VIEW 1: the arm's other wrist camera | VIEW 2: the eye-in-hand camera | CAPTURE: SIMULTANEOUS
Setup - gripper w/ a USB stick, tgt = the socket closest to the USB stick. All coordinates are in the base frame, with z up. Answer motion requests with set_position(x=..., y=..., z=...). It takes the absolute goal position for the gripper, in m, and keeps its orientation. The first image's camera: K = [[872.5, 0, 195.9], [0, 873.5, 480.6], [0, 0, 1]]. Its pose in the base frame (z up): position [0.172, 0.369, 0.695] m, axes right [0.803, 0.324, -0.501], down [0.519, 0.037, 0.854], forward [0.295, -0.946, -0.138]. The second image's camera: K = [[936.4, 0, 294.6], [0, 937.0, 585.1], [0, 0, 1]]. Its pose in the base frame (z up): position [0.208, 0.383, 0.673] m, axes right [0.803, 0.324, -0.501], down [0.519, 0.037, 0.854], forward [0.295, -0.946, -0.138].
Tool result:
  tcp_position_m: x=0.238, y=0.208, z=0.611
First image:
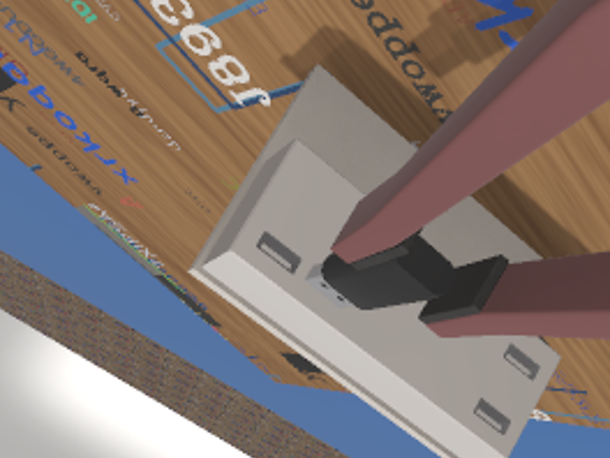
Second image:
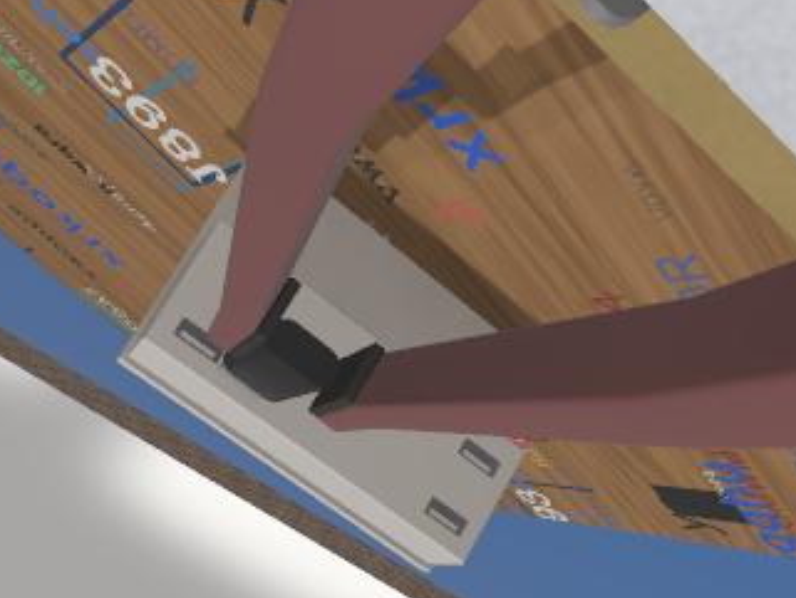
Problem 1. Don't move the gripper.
set_position(x=0.238, y=0.208, z=0.611)
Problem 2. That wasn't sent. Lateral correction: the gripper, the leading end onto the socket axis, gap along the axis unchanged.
set_position(x=0.227, y=0.208, z=0.606)
